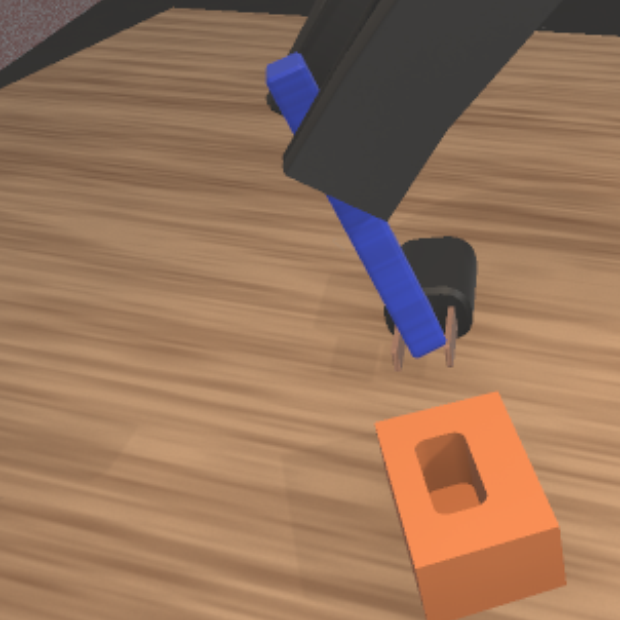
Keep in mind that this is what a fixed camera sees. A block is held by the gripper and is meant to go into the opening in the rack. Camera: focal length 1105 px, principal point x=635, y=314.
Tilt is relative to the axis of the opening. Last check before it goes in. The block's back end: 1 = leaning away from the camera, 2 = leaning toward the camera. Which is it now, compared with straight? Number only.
1
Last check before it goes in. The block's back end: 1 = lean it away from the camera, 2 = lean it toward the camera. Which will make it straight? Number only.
2
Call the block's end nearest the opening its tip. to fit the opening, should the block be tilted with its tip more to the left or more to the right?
left
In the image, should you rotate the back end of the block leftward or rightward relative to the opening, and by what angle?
Rightward, 15.7°
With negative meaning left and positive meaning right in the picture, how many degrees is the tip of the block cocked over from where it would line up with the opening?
15.7°
